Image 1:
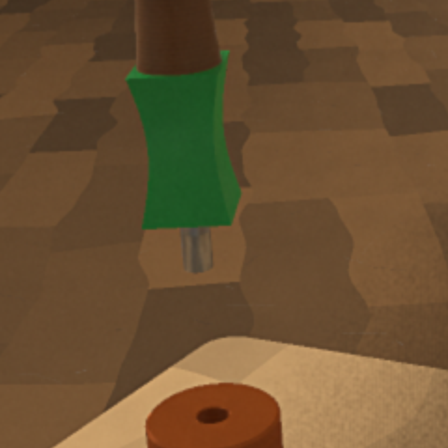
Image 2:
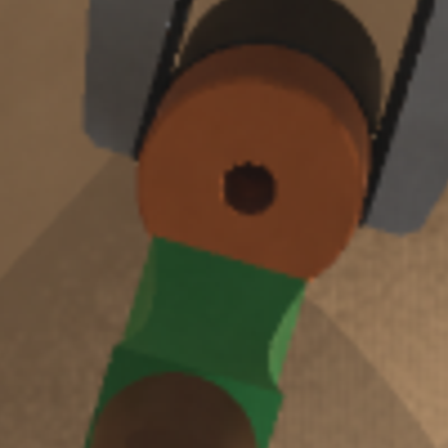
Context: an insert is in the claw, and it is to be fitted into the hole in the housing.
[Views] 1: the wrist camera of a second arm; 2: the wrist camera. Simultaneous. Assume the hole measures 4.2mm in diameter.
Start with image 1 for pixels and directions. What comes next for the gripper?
It's lined up and straight, so slide it straight in.
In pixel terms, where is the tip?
(198, 267)
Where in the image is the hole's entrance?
(212, 414)
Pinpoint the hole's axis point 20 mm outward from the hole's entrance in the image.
(199, 273)
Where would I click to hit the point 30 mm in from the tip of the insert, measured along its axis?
(176, 39)
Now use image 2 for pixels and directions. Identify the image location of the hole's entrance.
(249, 189)
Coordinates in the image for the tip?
(220, 291)
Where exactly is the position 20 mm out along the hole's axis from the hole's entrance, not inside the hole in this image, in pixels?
(220, 285)
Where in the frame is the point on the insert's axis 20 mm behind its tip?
(187, 407)
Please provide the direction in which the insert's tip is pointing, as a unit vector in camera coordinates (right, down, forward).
[0.02, -0.12, 0.99]
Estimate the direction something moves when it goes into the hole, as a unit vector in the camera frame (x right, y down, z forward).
[0.02, -0.12, 0.99]
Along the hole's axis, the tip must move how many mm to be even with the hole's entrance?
21 mm
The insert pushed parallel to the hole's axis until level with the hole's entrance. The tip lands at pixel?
(249, 190)
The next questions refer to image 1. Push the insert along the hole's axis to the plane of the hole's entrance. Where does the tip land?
(212, 414)
